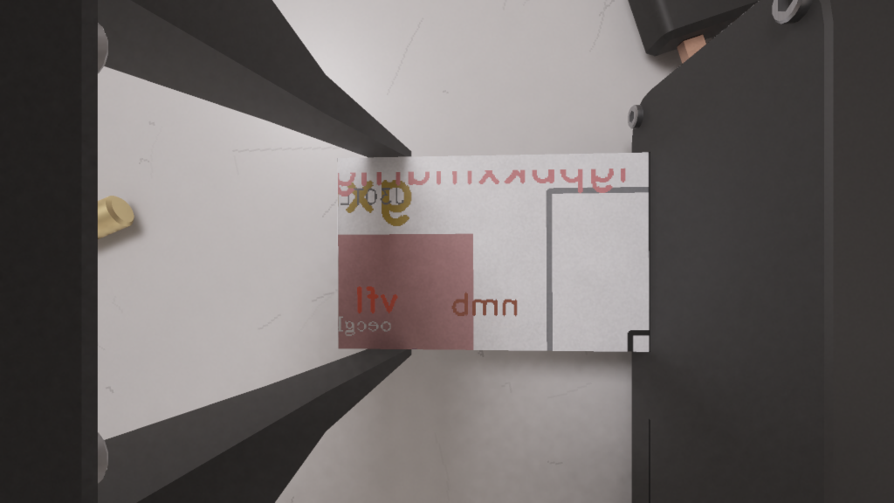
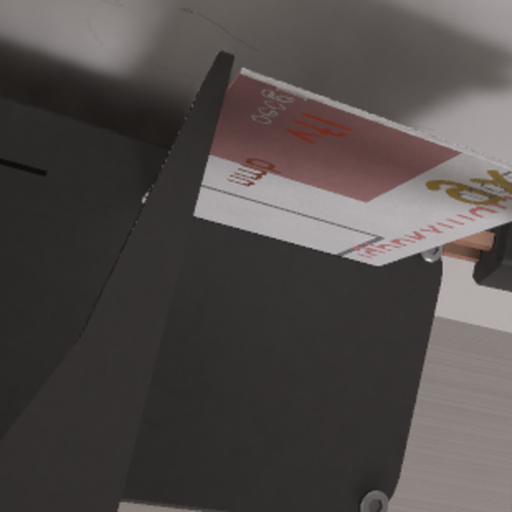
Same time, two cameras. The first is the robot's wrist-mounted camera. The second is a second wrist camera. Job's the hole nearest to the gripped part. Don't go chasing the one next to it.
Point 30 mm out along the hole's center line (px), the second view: (307, 218)
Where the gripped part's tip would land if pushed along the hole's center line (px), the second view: (267, 234)
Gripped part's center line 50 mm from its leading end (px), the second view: (343, 189)
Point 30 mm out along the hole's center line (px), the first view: (538, 251)
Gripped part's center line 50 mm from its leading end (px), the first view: (464, 252)
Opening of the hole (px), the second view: (267, 234)
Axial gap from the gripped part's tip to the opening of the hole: 0.3 mm
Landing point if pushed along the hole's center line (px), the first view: (649, 252)

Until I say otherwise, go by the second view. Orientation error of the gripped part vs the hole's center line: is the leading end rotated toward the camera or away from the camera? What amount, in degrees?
Toward, 1.6°

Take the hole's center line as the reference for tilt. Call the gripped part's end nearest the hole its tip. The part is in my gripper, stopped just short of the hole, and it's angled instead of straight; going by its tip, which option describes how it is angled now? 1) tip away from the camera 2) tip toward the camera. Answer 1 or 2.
2
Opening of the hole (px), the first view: (649, 251)
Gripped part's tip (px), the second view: (267, 234)

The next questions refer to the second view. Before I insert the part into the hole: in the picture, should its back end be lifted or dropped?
Dropped

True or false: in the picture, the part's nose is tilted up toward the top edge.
False
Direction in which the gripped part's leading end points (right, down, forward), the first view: [1.00, 0.00, -0.06]
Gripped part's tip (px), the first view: (648, 252)
